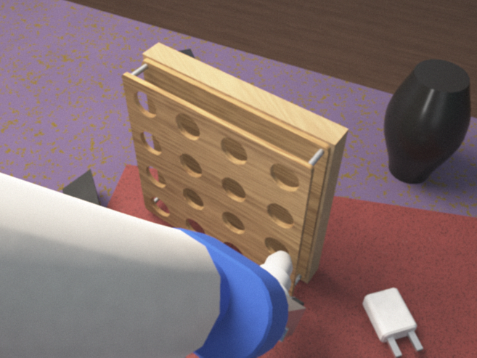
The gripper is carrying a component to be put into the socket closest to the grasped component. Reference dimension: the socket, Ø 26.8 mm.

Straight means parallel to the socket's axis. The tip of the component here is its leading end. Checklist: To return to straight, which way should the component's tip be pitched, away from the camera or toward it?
The tip should be pitched 11° toward the camera.

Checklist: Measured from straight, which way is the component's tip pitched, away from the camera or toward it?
The tip is pitched 11° away from the camera.

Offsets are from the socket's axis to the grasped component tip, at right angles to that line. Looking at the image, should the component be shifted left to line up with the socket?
Yes

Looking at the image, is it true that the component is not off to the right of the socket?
No

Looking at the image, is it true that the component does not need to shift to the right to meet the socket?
Yes

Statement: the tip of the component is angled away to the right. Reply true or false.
false

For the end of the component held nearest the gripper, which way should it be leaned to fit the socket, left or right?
left
